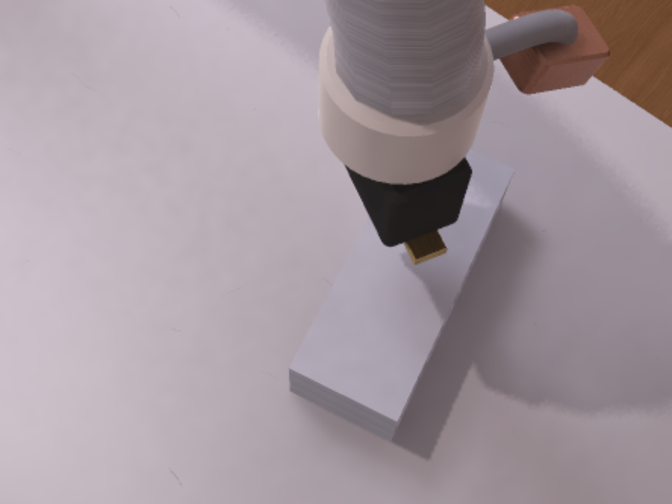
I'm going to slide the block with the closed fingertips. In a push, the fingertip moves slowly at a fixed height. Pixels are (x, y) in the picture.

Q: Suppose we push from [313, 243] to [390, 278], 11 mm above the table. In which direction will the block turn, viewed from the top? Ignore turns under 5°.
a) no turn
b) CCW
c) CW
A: a
